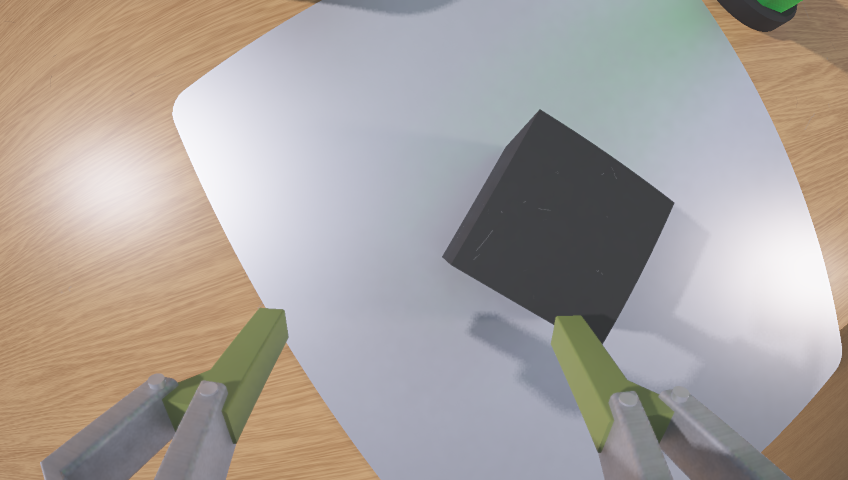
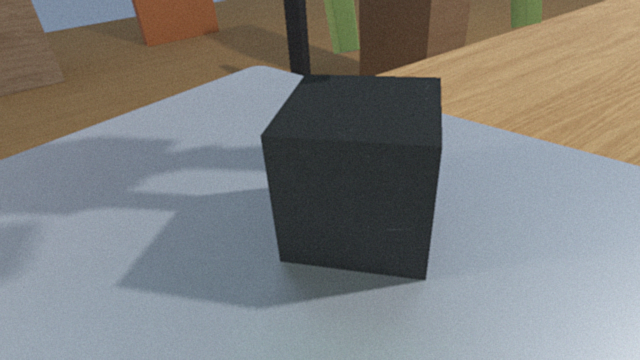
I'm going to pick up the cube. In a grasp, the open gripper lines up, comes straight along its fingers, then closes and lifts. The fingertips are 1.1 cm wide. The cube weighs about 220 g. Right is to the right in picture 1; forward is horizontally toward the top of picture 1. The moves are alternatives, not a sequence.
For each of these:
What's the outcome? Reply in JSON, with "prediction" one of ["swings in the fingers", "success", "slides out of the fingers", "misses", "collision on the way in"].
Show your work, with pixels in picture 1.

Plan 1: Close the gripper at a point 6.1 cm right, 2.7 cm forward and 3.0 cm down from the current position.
Open fingertips: [472, 237] and [666, 243]
Their height above the table: 4.3 cm
Way in: a finger hits the cube at [476, 276].
Answer: {"prediction": "collision on the way in"}

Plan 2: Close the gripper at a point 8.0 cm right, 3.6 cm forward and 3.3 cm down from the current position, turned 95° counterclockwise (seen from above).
Open fingertips: [605, 120] and [619, 321]
Their height above the table: 4.0 cm
Way in: clear.
The fingers overlap it by 2.5 cm from their tips.
They meet a corner or a slope.
That's too steep for friction to hold.
Answer: {"prediction": "slides out of the fingers"}
